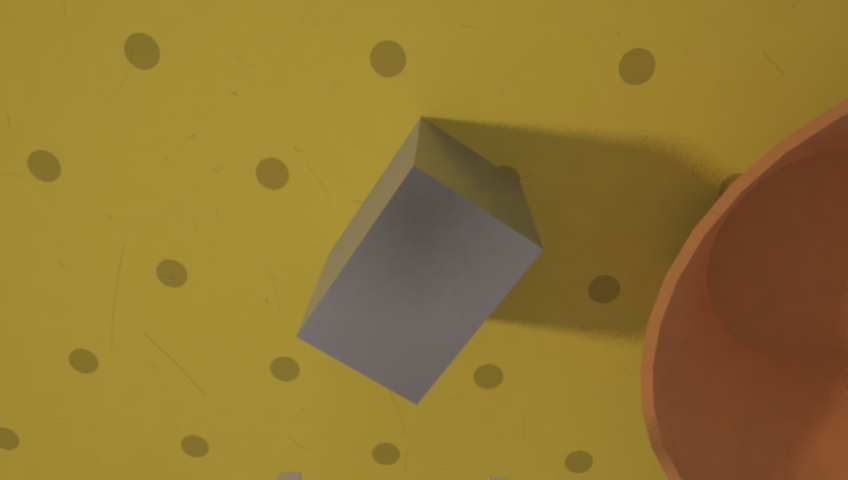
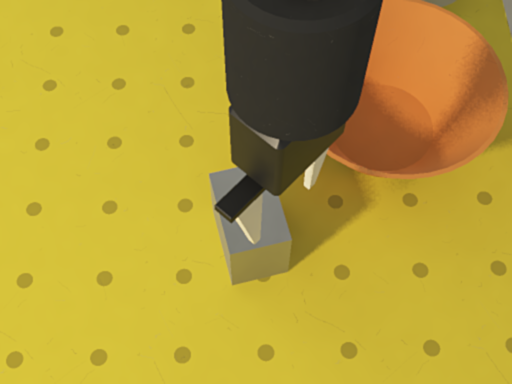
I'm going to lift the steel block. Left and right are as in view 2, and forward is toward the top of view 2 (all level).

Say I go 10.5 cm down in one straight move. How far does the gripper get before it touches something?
About 9.9 cm
